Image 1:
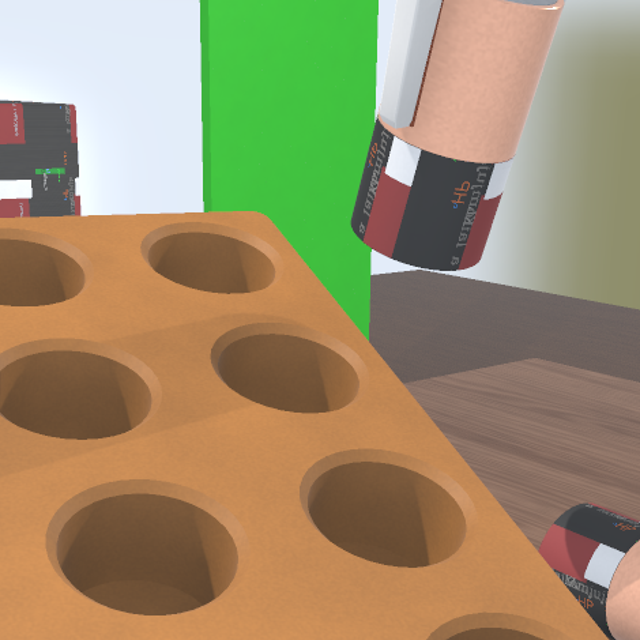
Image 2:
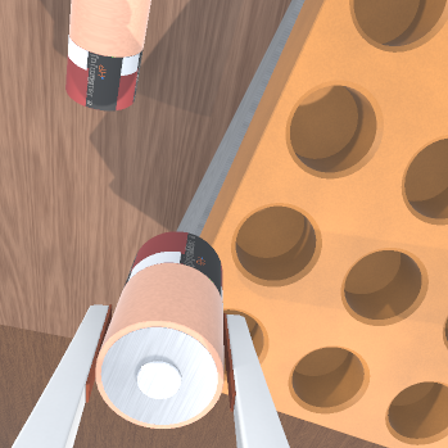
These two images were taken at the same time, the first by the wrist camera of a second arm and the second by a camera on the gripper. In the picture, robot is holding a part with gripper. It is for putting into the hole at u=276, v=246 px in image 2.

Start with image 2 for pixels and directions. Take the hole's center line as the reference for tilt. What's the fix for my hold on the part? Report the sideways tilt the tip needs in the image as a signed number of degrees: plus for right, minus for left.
-3°

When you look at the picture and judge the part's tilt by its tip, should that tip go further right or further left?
The tip should go further left.

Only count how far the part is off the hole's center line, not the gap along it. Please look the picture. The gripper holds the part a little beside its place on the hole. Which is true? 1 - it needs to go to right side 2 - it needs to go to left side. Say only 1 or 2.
1

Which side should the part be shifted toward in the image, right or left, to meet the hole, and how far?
Right, 39.4 mm

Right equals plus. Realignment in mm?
39.4 mm
